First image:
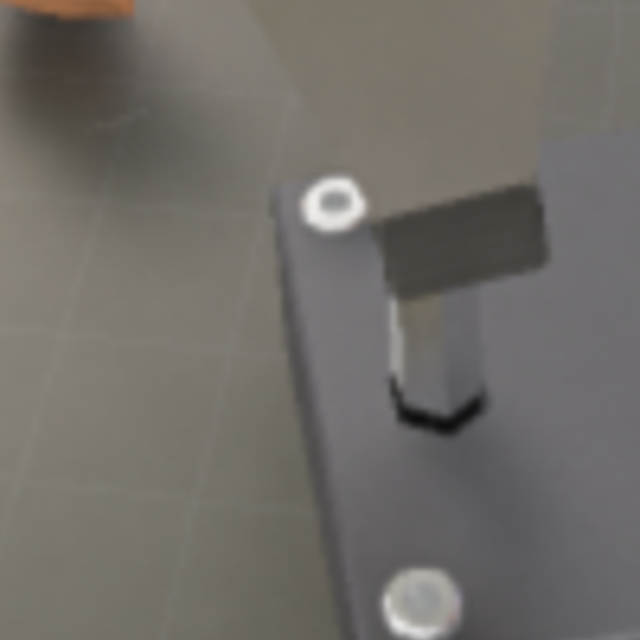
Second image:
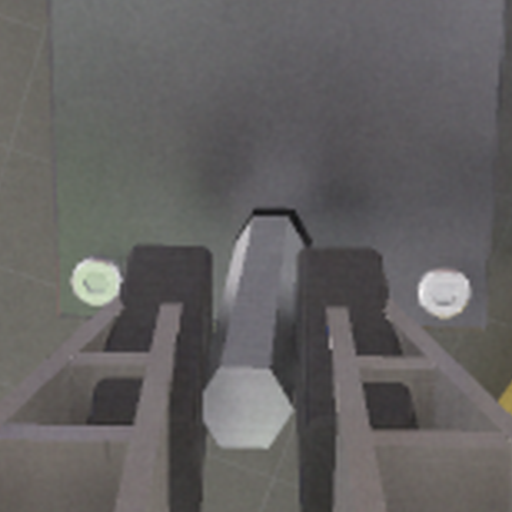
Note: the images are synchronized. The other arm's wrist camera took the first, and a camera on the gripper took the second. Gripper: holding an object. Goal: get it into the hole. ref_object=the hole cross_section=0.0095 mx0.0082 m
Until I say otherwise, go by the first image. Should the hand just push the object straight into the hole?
Yes. It's lined up and straight, so slide it straight in.
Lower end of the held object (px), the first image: (438, 377)
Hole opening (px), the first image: (439, 393)
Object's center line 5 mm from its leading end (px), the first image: (436, 339)
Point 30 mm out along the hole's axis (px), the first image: (428, 151)
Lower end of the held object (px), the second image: (270, 244)
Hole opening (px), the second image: (274, 241)
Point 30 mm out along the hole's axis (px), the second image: (261, 327)
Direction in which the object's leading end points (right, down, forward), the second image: [0.07, -0.27, 0.96]
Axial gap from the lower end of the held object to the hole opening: 1.6 mm
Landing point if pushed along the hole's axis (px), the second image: (270, 240)
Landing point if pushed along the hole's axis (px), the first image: (438, 389)
